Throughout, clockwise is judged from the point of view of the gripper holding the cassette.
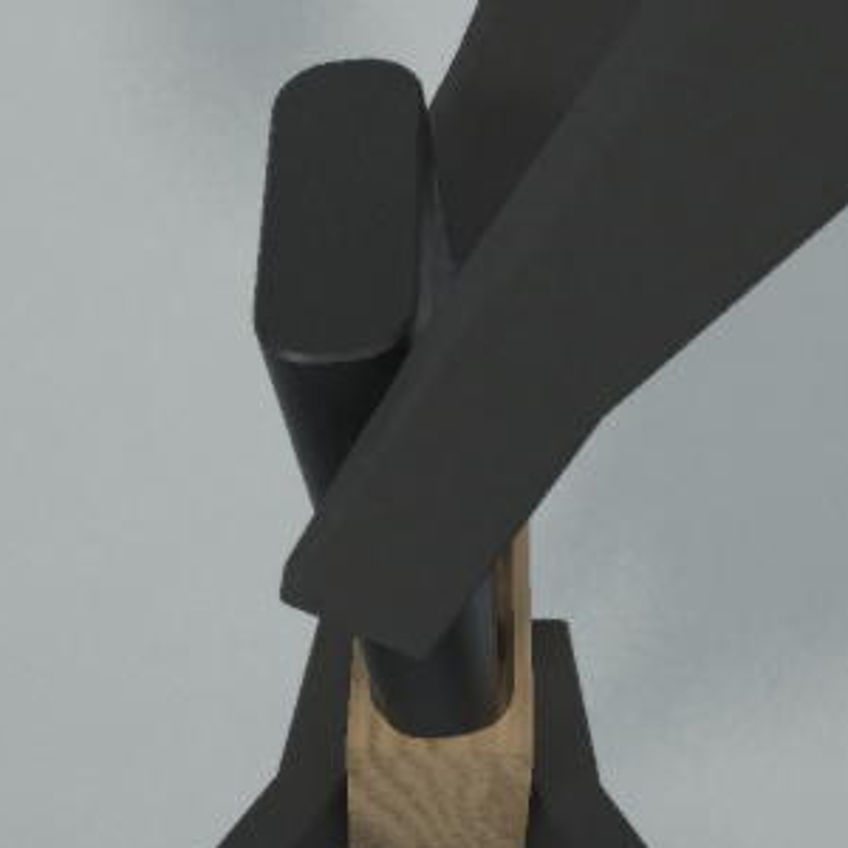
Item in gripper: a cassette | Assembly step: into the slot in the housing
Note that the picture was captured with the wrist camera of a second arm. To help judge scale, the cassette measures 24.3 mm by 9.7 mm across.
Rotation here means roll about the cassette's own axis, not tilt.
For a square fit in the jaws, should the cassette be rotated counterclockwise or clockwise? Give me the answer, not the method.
counterclockwise

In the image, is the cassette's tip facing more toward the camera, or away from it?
away
